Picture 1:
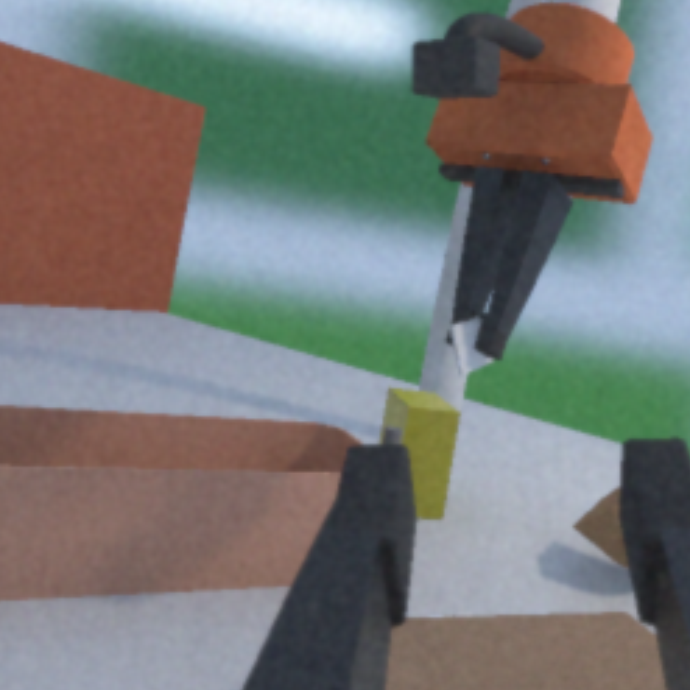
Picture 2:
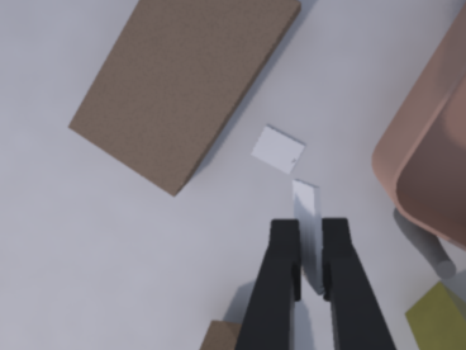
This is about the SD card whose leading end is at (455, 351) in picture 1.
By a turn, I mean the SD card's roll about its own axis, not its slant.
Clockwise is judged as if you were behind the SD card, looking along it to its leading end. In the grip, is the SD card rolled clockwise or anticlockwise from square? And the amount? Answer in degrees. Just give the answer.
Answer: clockwise, 17.3°
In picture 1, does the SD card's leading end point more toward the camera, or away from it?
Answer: toward
